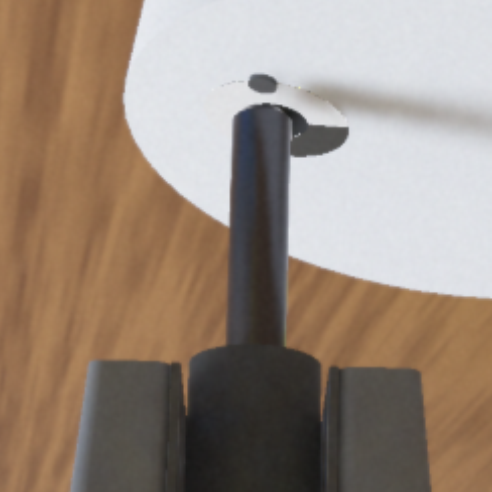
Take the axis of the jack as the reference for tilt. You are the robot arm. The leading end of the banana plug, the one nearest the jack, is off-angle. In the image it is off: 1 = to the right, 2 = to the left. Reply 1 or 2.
2
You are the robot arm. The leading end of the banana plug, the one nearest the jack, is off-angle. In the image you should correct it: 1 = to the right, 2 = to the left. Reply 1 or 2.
1
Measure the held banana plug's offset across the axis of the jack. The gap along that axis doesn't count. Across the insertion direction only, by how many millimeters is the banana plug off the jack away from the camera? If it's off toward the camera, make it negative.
-4.3 mm
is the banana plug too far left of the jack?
yes
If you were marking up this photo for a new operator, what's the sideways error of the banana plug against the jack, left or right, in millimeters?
Left, 1.1 mm
